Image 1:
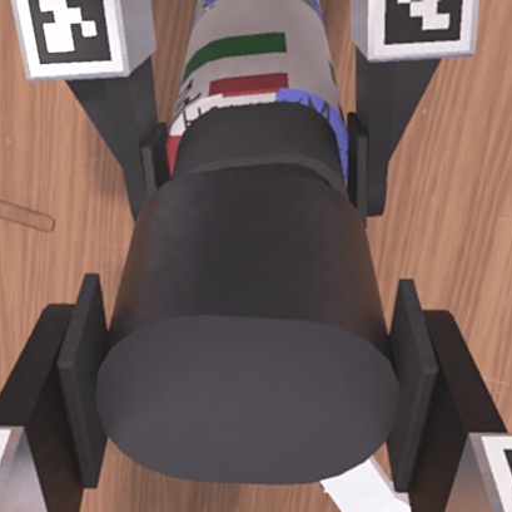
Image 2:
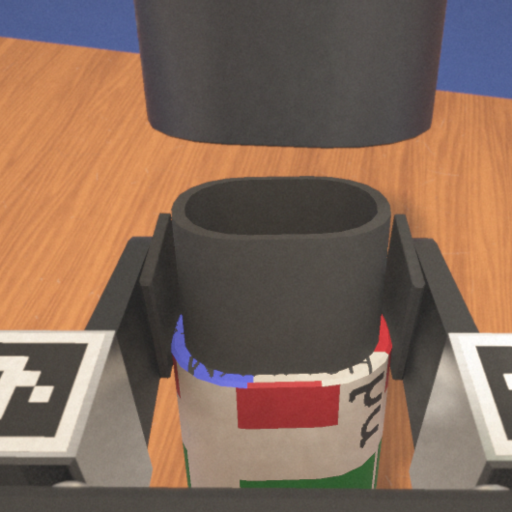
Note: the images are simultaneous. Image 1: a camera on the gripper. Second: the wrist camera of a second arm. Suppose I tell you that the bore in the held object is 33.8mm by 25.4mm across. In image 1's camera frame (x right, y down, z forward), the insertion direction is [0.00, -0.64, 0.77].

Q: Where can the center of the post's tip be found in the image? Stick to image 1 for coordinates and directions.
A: (258, 220)
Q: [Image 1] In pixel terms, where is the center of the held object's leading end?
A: (250, 253)
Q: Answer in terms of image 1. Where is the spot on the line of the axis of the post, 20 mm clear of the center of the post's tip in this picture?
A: (258, 286)
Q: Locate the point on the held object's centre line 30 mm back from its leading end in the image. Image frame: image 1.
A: (248, 381)
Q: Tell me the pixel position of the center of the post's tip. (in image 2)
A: (280, 203)
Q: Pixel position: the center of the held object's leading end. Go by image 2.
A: (289, 116)
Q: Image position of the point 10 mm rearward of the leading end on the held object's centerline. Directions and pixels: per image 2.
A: (289, 37)
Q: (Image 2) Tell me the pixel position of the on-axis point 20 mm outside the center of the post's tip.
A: (280, 64)
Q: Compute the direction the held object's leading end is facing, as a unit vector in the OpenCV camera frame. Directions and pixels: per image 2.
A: [0.00, 0.88, 0.47]
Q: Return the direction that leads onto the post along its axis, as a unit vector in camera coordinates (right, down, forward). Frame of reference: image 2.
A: [0.00, 0.88, 0.47]
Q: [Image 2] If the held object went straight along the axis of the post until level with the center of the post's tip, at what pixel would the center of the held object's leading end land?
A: (289, 208)
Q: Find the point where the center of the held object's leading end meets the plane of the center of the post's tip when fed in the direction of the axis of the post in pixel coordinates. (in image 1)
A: (250, 210)
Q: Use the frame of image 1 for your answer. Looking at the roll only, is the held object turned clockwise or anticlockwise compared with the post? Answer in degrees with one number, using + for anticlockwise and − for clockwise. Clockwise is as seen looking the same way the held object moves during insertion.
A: -10
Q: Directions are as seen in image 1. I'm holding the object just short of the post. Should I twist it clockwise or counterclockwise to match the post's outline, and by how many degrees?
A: Counterclockwise, 10 degrees.
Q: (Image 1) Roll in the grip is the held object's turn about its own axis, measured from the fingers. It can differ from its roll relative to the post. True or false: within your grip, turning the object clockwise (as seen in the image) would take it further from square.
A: True
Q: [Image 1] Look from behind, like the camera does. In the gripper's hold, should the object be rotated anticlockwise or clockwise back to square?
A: It should be rotated anticlockwise by 3 degrees.
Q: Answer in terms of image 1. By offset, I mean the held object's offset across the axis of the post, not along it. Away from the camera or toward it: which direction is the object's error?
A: Toward the camera.
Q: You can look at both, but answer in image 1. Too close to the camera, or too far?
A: Too close.
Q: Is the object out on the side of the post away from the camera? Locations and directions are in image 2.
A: No
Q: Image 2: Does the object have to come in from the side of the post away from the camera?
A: No
